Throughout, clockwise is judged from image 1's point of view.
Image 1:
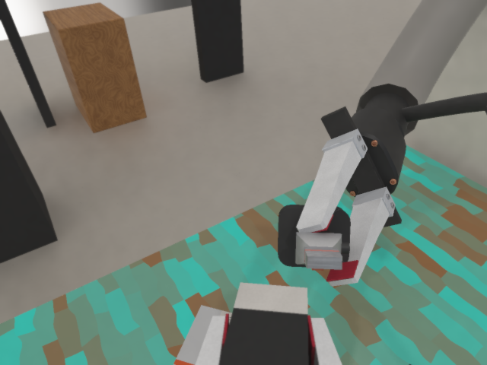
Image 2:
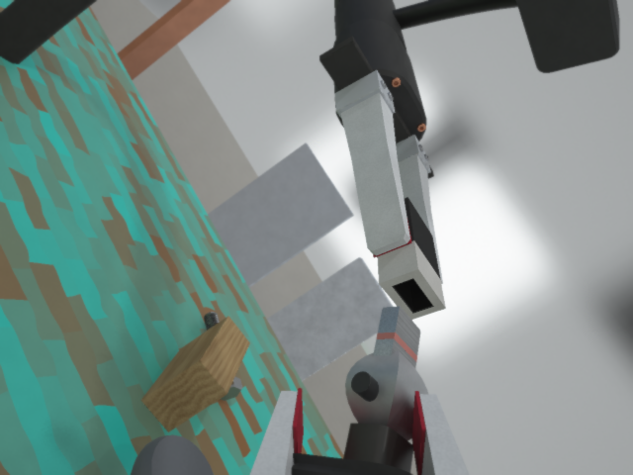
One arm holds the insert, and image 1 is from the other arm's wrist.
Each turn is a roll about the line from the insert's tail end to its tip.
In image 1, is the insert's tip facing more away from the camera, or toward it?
toward

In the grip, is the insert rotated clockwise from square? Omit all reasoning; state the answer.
yes

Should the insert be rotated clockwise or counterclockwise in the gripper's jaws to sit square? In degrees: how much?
counterclockwise, 31°
